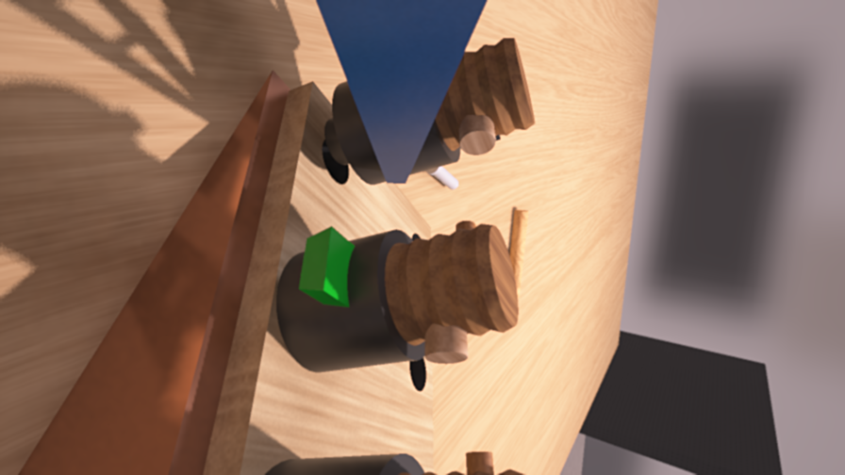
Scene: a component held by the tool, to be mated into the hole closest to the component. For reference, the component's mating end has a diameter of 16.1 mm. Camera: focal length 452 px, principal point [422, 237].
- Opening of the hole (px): [336, 161]
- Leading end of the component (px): [337, 142]
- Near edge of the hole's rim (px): [324, 165]
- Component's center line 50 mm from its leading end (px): [479, 96]
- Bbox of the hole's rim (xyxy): [321, 137, 349, 184]
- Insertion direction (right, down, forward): [-0.91, 0.21, 0.35]
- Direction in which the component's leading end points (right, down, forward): [-0.92, 0.21, 0.33]
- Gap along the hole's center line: 4 mm
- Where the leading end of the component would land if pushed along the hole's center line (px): [327, 145]
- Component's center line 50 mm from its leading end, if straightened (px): [478, 94]
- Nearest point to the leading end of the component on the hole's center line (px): [345, 158]

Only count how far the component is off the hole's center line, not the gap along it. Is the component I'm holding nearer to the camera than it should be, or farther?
It's nearer than it should be.

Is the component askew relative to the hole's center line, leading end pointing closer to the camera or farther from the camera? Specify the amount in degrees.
Closer, 1°
